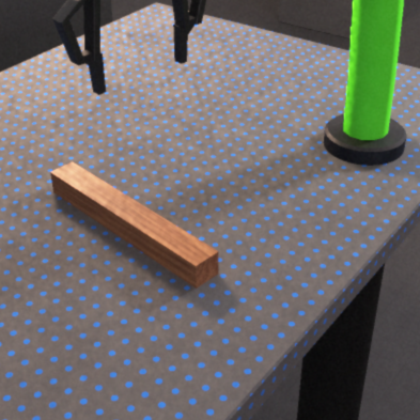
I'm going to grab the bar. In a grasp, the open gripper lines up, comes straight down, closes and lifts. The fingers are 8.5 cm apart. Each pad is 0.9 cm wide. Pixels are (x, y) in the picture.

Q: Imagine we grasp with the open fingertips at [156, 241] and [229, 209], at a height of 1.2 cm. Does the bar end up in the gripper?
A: No
